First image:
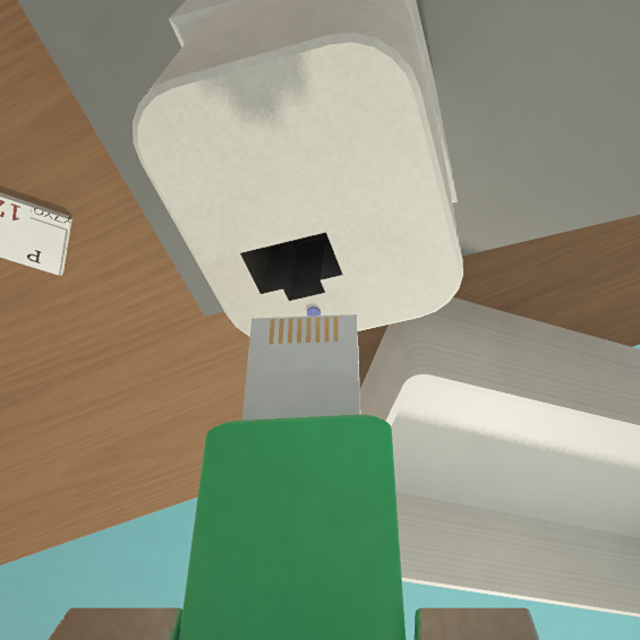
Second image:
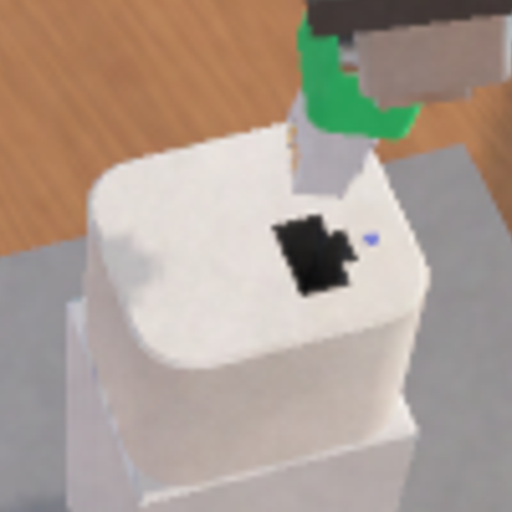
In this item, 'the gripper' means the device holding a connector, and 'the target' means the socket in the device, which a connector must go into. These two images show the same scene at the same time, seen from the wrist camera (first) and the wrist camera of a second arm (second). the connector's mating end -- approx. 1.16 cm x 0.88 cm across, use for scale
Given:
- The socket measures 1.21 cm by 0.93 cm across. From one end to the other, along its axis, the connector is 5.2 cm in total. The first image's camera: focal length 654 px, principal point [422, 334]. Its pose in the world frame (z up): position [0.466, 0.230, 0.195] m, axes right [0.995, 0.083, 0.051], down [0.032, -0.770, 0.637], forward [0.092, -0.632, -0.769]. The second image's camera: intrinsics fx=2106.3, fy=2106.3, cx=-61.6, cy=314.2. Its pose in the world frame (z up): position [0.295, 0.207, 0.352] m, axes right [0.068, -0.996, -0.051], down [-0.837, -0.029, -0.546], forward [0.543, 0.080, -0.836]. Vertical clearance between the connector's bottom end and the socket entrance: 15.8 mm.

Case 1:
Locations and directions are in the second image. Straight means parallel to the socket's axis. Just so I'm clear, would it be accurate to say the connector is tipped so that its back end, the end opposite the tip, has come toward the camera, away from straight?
No

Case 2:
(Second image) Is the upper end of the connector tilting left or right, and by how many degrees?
Right, 11 degrees

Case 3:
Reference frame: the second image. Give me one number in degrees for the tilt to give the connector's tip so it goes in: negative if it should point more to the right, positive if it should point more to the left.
-11°

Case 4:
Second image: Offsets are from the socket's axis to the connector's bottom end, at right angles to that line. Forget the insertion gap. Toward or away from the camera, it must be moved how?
Toward the camera

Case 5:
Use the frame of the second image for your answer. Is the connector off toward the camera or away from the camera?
away from the camera

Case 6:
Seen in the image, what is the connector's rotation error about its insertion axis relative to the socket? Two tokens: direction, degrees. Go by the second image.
clockwise 16

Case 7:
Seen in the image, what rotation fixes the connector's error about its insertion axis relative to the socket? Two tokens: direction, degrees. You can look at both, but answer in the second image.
anticlockwise 16
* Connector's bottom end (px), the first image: [307, 333]
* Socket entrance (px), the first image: [292, 264]
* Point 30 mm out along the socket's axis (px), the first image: [261, 430]
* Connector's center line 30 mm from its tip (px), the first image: [300, 599]
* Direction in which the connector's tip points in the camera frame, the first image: [-0.09, -0.78, 0.61]
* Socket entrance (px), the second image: [310, 254]
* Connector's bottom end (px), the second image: [313, 161]
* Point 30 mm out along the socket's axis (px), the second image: [334, 113]
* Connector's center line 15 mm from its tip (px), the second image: [350, 83]
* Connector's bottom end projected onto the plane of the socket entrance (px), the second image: [301, 233]
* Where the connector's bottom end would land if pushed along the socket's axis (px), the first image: [317, 258]

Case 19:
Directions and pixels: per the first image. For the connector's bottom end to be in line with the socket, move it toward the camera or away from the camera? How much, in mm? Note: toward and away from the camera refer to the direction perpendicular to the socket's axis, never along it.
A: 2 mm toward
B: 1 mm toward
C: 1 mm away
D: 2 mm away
D

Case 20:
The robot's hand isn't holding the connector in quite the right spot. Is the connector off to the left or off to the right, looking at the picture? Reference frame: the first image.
It's off to the right.

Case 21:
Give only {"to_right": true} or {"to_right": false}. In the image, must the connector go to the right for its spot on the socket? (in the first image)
{"to_right": false}

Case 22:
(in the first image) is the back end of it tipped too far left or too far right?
right

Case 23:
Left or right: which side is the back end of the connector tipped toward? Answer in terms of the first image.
Right

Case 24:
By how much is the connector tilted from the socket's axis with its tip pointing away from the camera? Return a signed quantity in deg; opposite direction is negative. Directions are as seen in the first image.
-11
